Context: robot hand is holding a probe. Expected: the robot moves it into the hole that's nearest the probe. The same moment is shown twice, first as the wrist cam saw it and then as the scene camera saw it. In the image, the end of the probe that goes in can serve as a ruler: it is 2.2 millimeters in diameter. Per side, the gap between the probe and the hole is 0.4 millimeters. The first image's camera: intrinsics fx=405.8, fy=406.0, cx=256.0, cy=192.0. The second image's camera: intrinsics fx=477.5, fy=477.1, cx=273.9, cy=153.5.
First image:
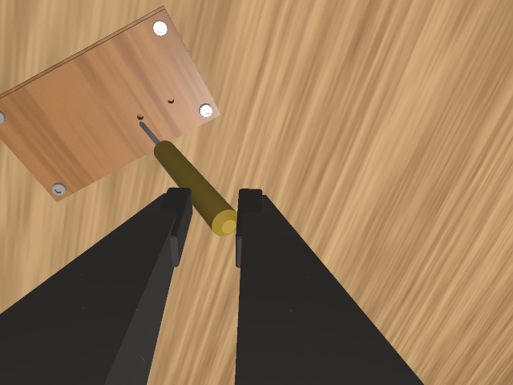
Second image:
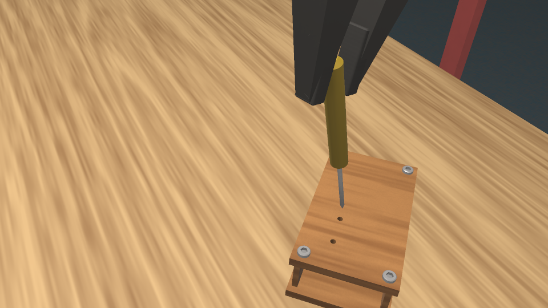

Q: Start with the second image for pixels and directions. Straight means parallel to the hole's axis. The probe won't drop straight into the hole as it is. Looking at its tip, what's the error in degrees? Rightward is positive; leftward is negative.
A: +8°
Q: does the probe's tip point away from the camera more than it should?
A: yes
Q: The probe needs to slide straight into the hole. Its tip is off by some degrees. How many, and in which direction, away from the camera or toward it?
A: 13 degrees, away from the camera.
